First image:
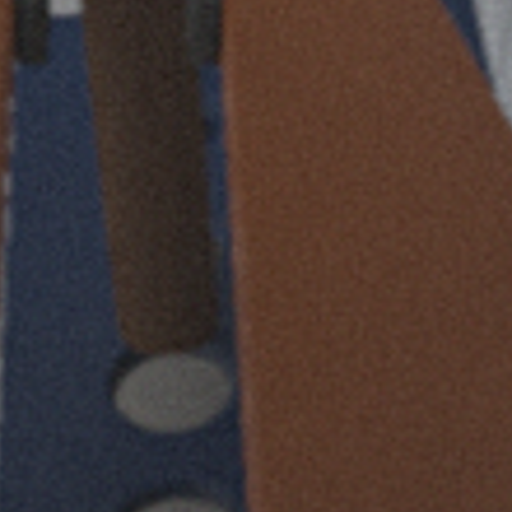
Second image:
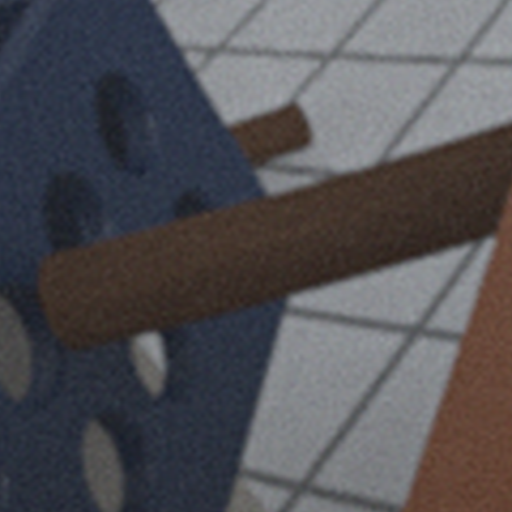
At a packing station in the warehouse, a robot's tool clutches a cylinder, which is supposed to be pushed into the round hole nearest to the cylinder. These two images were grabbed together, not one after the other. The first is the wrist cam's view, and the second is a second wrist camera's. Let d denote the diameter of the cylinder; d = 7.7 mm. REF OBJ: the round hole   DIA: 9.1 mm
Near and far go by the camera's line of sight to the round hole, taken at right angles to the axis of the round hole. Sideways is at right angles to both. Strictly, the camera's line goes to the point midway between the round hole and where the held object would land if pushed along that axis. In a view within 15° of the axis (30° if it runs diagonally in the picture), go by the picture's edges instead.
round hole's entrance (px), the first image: (171, 380)
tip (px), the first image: (168, 322)
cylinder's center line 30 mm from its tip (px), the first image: (139, 24)
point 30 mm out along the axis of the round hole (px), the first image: (129, 135)
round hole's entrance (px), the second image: (25, 345)
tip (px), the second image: (64, 303)
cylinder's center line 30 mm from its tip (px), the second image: (432, 201)
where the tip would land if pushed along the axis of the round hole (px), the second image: (43, 306)
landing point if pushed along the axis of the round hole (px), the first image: (171, 336)
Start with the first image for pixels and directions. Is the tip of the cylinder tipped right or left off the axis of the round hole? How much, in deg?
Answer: left, 2.6 degrees
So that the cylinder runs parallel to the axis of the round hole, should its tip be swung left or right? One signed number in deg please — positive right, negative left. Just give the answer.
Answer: 2.6
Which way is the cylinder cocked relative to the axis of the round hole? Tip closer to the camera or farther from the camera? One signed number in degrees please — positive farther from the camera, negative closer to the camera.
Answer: -8.6
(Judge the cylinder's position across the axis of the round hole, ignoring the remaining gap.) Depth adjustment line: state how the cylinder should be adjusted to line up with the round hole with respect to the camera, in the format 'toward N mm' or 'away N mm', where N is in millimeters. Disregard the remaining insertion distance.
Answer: toward 4.4 mm
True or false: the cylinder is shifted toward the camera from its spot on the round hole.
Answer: False
